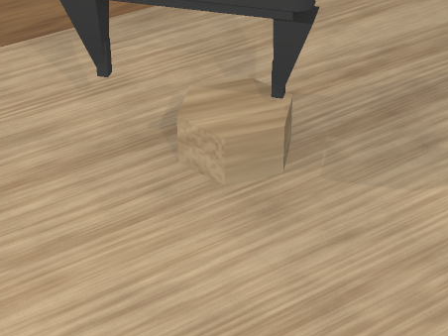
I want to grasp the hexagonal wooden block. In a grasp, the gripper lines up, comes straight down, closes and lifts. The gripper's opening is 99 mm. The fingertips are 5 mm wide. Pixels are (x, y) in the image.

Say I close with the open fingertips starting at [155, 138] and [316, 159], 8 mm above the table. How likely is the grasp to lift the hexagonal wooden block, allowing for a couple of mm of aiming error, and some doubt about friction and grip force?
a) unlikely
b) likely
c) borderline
b
